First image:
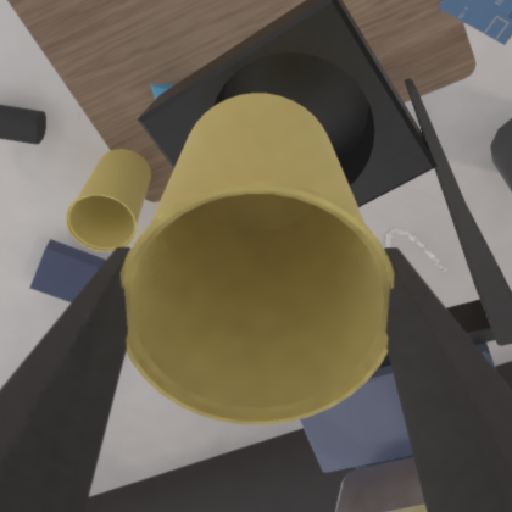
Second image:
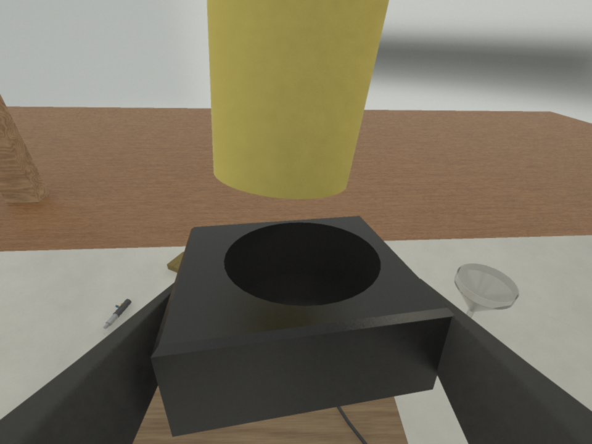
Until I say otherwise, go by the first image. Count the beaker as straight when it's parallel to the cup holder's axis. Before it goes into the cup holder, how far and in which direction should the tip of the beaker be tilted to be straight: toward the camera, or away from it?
2.2° toward the camera
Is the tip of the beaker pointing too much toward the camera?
No
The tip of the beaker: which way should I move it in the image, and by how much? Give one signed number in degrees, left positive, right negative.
-5.5°
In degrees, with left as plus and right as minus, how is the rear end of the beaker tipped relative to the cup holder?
-5.5°
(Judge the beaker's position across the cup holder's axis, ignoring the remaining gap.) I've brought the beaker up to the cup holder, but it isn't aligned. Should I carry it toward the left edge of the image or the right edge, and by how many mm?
The right edge, 8 mm
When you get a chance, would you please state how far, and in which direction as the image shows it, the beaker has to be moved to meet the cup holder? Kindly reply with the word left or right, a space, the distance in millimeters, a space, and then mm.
right 8 mm
